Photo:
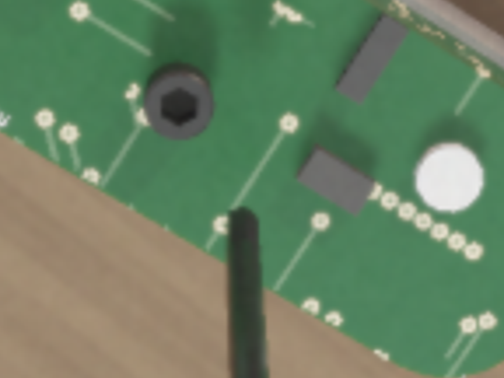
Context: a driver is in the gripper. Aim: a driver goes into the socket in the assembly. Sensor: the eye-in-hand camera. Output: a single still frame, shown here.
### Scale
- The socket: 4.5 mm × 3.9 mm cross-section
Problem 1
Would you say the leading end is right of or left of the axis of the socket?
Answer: Right

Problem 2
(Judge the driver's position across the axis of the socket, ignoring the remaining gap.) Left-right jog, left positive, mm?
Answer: 6.1 mm

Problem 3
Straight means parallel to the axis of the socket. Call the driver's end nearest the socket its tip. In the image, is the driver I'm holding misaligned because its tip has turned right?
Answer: Yes

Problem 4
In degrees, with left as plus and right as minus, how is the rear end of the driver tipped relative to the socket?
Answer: +2°

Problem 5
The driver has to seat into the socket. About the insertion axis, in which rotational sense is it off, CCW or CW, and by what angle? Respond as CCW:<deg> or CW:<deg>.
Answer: CW:10

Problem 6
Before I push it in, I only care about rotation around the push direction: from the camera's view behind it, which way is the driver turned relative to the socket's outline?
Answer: Clockwise

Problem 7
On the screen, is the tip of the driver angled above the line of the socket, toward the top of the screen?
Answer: Yes

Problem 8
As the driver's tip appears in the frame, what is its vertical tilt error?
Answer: Tip tilted up

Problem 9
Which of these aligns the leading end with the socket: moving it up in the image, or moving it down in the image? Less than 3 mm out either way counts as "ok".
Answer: Up

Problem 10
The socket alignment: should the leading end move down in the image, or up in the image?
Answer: Up

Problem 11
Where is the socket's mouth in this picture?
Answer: [179, 107]

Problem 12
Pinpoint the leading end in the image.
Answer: [241, 220]

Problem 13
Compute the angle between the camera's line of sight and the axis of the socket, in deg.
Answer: 13°

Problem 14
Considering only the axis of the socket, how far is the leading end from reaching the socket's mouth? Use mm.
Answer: Unclear from nearly end-on: roughly 0 to 24 mm. A side view would settle it.

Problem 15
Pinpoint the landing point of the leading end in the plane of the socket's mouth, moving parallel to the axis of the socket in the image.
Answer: [238, 203]

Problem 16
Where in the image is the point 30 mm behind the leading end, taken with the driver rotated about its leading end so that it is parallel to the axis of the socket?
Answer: [257, 308]

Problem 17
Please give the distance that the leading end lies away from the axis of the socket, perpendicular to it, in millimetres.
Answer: 12.7 mm
